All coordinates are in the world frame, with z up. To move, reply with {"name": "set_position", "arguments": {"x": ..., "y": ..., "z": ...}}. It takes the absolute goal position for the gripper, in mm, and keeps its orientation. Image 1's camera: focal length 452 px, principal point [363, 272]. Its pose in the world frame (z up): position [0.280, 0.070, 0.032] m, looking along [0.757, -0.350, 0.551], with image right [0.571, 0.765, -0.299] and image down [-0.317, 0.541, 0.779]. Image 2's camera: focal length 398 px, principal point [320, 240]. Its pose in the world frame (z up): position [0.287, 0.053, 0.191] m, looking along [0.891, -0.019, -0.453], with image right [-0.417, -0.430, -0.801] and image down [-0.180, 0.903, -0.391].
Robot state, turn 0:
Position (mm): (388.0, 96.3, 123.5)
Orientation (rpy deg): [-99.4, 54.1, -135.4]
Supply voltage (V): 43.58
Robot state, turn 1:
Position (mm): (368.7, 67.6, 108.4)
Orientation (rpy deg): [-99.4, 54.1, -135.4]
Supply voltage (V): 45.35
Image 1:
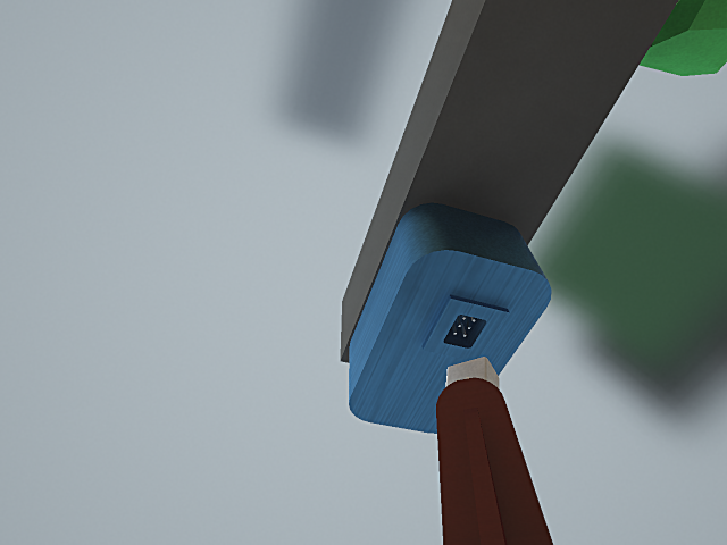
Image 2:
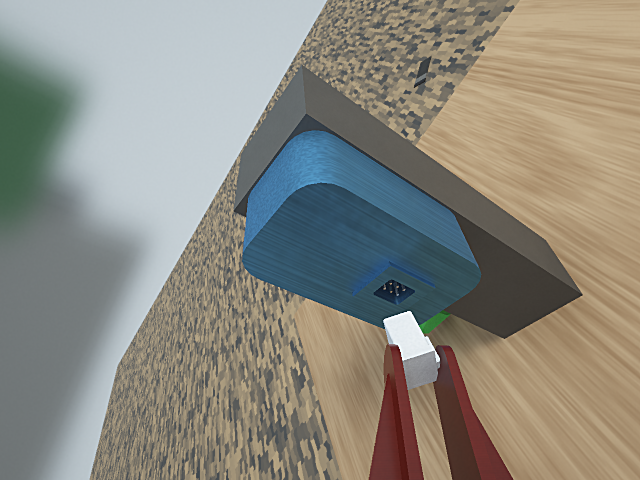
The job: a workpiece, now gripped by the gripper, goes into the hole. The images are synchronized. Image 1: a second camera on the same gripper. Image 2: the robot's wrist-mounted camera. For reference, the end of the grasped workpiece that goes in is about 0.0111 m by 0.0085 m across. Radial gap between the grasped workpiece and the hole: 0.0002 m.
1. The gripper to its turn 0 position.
{"name": "set_position", "arguments": {"x": 388.0, "y": 96.3, "z": 123.5}}
